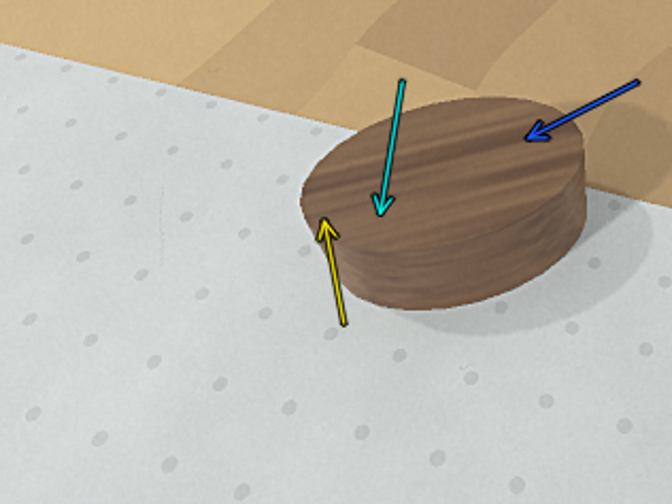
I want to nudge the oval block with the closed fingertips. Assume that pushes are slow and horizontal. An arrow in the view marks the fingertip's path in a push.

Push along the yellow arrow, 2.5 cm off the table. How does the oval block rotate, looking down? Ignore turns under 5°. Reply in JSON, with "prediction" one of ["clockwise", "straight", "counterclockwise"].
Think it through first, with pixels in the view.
The push goes from (343, 323) to (324, 221).
In the view, it goes mostly up.
The center of mass is at (455, 201). Projected to the push's height, it's at (449, 181).
The push's line passes left of the center of mass.
Pushing up, left of the center of mass, turns it clockwise.
Answer: {"prediction": "clockwise"}
